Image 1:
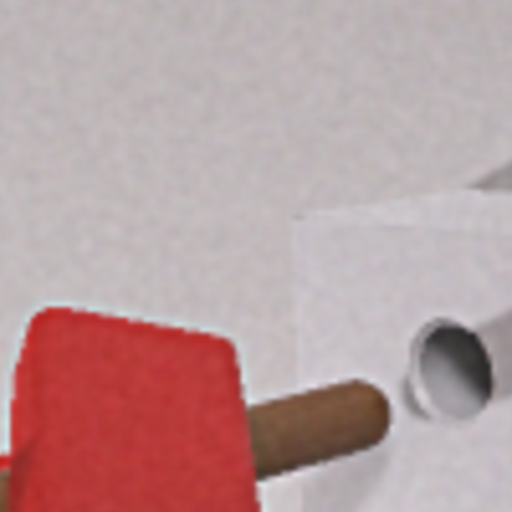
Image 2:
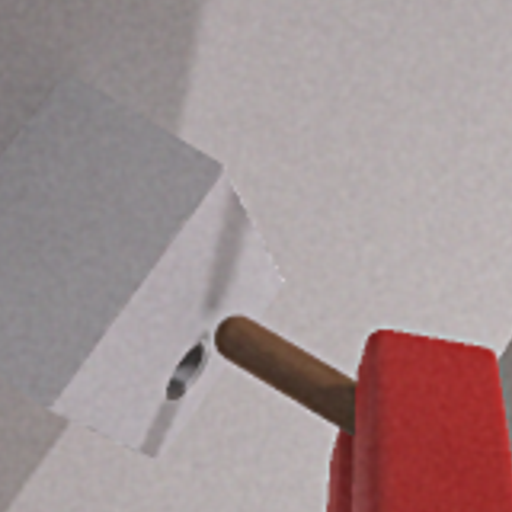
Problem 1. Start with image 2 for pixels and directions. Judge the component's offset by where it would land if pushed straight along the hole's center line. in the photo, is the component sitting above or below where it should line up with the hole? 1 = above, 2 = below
1

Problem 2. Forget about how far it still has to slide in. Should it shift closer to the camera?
No

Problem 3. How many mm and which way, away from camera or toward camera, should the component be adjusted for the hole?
3.1 mm away from the camera.
